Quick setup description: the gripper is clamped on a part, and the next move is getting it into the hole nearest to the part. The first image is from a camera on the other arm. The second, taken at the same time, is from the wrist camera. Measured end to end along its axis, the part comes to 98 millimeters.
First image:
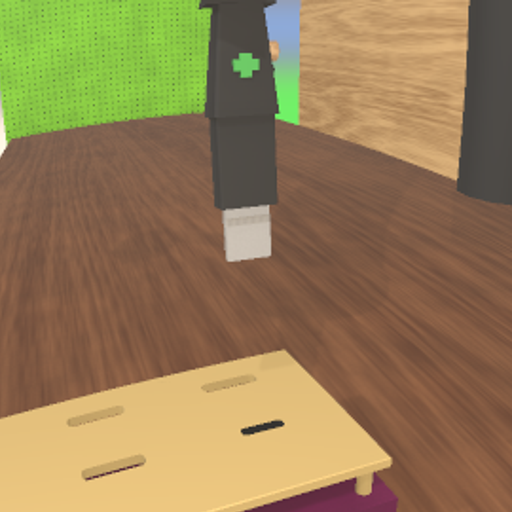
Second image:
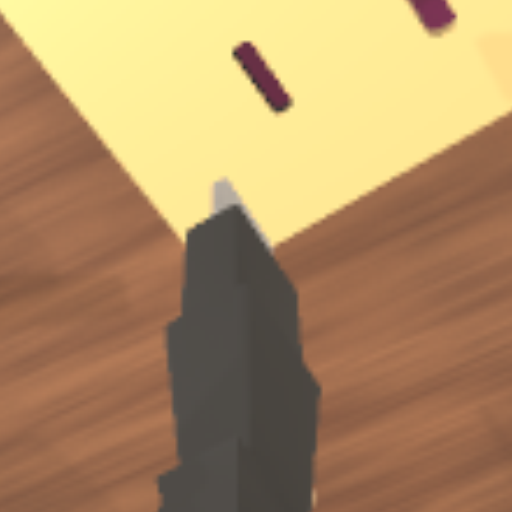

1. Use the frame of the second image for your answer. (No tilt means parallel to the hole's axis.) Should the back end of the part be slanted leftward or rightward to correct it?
It should be slanted leftward.
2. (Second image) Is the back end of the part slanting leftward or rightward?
It slants rightward.
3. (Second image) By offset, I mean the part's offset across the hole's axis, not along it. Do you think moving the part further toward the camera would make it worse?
Yes
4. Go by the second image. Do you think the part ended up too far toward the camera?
Yes
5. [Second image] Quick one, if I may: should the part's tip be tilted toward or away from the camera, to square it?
Toward
